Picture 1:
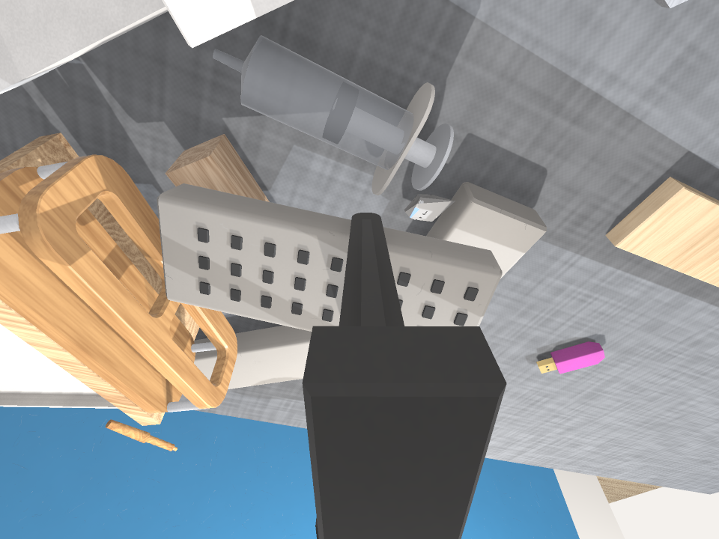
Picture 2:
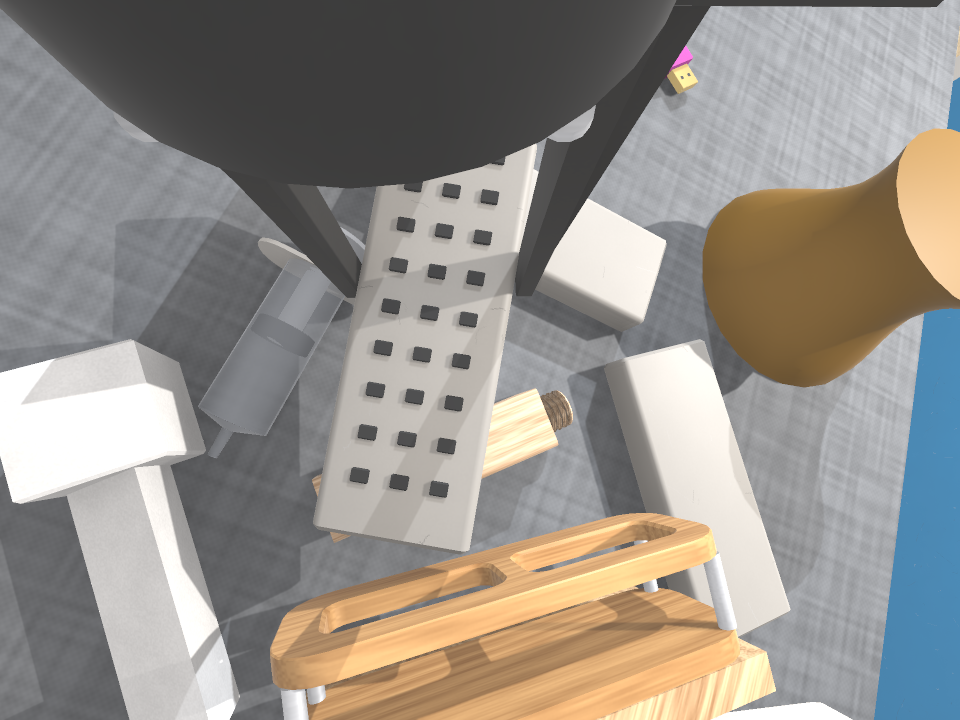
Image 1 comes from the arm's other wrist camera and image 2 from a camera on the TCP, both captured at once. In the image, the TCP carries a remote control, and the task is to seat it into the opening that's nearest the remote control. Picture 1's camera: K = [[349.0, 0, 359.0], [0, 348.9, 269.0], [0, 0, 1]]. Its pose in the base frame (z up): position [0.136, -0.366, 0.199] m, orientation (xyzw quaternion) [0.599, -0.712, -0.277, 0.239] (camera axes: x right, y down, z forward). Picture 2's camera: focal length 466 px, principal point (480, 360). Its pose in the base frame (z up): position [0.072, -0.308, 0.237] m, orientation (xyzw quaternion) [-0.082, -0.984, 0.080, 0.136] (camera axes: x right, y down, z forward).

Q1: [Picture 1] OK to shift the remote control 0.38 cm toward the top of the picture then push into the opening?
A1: No. That move goes the wrong way. Tilt the remote control's rear end 20 degrees toward the top of the picture and 3 degrees toward the viewer, pivoting on its tip. Turn it 15 degrees anticlockwise, as seen from its rear end. Shift the remote control 0.38 cm toward the bottom of the picture. Then slide it straight in.

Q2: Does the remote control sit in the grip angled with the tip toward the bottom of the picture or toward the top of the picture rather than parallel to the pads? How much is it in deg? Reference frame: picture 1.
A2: up, 10 degrees

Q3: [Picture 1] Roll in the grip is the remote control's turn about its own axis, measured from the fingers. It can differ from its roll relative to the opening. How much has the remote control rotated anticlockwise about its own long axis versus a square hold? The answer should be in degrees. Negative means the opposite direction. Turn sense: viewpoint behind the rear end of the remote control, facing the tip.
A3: -1
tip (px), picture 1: (173, 242)
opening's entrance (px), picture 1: (134, 258)
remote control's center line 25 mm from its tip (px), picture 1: (236, 256)
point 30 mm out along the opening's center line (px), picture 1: (206, 248)
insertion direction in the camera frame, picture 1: [-0.99, 0.13, 0.11]
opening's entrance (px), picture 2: (414, 593)
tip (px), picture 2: (394, 533)
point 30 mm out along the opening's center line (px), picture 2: (398, 487)
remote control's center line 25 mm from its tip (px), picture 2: (409, 449)
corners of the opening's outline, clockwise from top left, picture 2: (326, 605), (485, 561), (507, 581), (321, 635)
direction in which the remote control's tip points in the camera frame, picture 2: [-0.17, 0.98, -0.06]
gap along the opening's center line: 1.70 cm
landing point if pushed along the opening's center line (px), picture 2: (403, 593)
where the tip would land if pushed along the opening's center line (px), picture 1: (133, 248)

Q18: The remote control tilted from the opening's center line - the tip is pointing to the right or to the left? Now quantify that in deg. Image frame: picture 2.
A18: left, 19 degrees

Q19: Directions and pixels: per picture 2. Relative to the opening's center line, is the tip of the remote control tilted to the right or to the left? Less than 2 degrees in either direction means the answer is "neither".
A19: left
